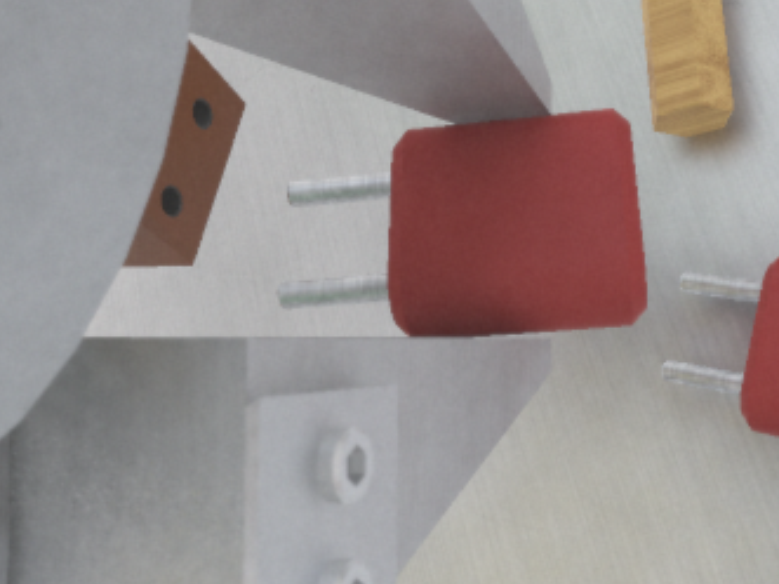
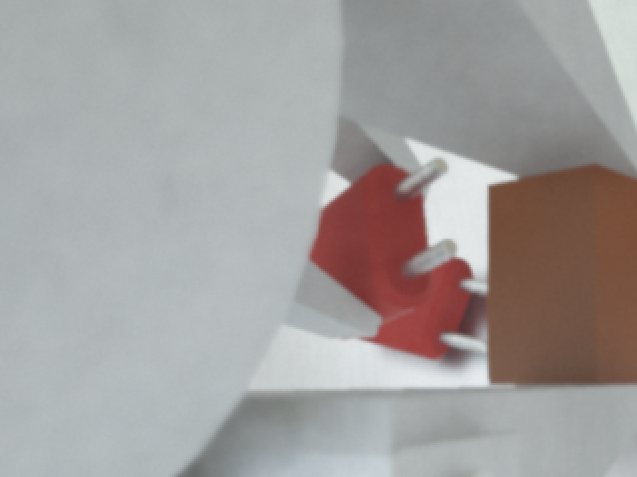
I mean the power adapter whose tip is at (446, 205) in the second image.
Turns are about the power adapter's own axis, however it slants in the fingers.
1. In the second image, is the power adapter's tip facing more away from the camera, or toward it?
toward

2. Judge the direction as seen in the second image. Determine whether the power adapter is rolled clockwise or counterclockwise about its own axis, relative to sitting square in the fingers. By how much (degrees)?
counterclockwise, 25°
